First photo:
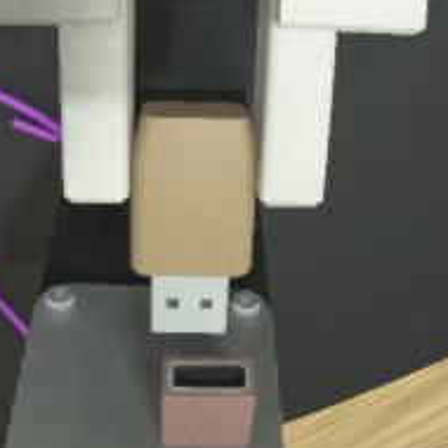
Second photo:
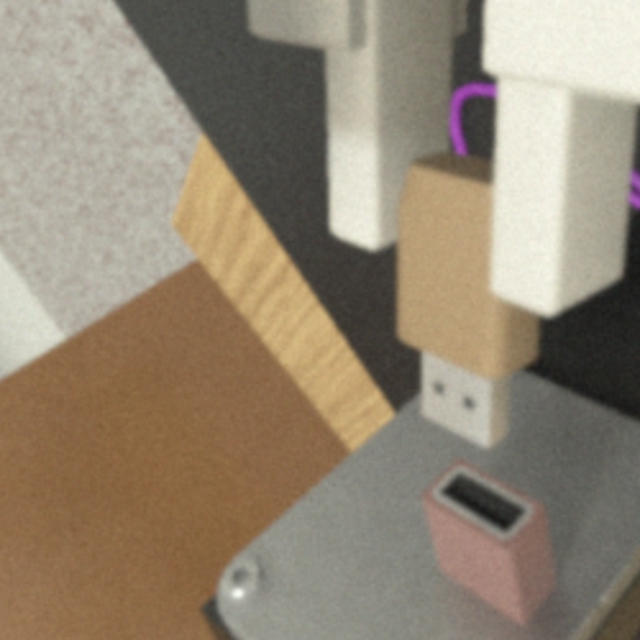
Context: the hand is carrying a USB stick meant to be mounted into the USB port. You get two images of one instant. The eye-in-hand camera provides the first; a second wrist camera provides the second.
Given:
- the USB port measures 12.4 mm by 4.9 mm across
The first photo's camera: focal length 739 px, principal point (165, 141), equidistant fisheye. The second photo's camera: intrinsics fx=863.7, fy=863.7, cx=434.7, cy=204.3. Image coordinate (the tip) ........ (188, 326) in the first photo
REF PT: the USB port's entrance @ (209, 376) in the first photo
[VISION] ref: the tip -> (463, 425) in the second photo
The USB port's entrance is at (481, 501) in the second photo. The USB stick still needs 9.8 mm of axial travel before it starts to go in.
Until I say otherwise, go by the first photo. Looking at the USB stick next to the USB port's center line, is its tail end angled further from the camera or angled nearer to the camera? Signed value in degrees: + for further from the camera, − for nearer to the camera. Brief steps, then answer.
If it were straight, the USB stick would be seen about 41° from end-on
It's seen about 57° from end-on
Its tail end leans 57 - 41 = 16° further from the camera, so its tip points nearer to the camera
Final answer: 16

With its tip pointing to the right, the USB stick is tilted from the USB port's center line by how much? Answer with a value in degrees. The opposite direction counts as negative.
1

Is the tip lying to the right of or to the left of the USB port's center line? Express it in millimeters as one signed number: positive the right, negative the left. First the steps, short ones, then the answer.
Tip at (188, 326), USB port at (209, 376)
Gap along the axis ≈ 9.8 mm
Pushed straight in, it lands at (186, 362)
Its miss has a component of 23.6 px to the left
Scale that way ≈ 5.81 px/mm
Offset = 23.6 / 5.81 = 4.1 mm
Final answer: -4.1

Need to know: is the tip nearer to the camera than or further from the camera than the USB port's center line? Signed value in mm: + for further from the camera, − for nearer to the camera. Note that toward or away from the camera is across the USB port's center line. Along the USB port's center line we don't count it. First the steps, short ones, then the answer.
The first photo: tip at (188, 326), USB port at (209, 376)
The second photo: tip at (463, 425), USB port at (481, 501)
Let g be the gap along the axis, d the offset away from the first photo's camera, and s the offset to the right in the first photo
s ≈ -4.1 mm
In the first photo it looks 8.1 mm out along the axis: 0.61 g + 0.79 d + 0.02 s = 8.1
In the second photo it looks -0.4 mm across the axis (right is positive): 0.79 d + 0.62 s = -0.4
Solving: g = 9.9 mm, d = 2.7 mm
Final answer: 2.7
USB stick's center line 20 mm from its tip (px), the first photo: (191, 215)
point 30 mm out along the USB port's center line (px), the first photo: (219, 248)
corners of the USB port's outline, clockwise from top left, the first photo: (173, 364), (244, 366), (245, 388), (172, 387)
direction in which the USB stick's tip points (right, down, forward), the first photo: [-0.01, 0.95, 0.32]
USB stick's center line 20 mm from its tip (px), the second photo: (467, 292)
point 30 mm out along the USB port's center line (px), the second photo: (447, 332)
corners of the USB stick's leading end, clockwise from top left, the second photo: (420, 415), (442, 402), (508, 436), (487, 450)
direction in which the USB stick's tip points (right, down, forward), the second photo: [-0.01, 0.95, 0.32]
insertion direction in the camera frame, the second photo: [0.17, 0.85, 0.50]
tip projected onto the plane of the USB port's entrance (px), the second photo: (473, 475)

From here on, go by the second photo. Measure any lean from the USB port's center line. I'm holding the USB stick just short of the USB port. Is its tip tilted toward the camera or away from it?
Toward the camera.

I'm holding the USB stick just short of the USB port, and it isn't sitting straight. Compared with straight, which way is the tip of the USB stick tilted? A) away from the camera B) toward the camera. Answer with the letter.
B
